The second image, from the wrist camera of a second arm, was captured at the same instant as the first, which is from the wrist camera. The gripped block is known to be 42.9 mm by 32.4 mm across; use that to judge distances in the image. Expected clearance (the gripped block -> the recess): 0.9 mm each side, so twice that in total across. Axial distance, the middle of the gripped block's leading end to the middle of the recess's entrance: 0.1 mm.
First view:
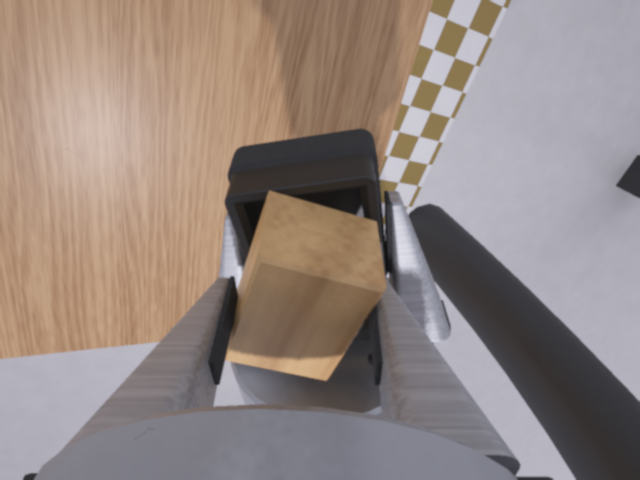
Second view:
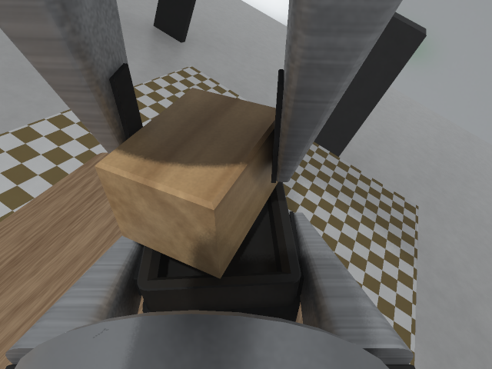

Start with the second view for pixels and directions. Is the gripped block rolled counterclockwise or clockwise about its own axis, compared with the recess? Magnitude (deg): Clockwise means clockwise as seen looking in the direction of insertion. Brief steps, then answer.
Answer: Across its leading end, its midline runs from (168, 192) to (251, 223)
Matched to the recess, that would run from (160, 209) to (255, 205)
So it's rolled about 29° clockwise
Answer: Clockwise, 29 degrees
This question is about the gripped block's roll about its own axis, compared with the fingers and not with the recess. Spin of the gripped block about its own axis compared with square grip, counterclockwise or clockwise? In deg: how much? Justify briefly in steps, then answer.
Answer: Across its leading end, its midline runs from (168, 192) to (251, 223)
Square in the fingers, that would run from (161, 203) to (255, 210)
So it's rolled about 20° clockwise
Answer: Clockwise, 20 degrees
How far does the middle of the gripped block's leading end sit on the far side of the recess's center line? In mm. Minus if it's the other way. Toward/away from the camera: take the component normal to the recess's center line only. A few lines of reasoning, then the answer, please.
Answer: The second view: leading end at (208, 207), recess at (219, 209)
The first view: leading end at (301, 256), recess at (313, 257)
Let g be the gap along the axis, d the offset away from the second view's camera, and s the offset to the right in the second view
s ≈ -3.7 mm
In the second view it looks 1.0 mm out along the axis: 0.68 g + 0.74 d + 0.02 s = 1.0
In the first view it looks -0.1 mm out along the axis: 0.67 g - 0.71 d - 0.2 s = -0.1
Solving: g = 0.1 mm, d = 1.3 mm
Answer: 1.3
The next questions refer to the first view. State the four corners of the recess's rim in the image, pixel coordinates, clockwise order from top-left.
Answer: (242, 207), (360, 191), (374, 299), (277, 309)
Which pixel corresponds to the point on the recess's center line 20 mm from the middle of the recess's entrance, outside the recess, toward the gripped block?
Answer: (312, 305)
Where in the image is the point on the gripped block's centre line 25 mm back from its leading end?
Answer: (297, 318)
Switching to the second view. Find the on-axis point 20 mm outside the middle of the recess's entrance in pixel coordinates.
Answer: (216, 160)
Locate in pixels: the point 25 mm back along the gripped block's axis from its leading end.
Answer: (201, 144)
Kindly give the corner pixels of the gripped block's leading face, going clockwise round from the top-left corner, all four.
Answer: (200, 158), (275, 182), (218, 276), (128, 236)
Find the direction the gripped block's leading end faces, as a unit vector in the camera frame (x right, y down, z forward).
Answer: [0.00, 0.73, 0.69]
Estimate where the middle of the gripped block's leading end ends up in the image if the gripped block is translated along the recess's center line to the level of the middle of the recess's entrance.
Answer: (208, 207)
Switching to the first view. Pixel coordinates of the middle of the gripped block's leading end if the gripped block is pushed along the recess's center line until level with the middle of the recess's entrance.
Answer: (301, 256)
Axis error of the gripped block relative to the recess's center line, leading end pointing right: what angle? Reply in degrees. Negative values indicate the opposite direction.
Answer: 0
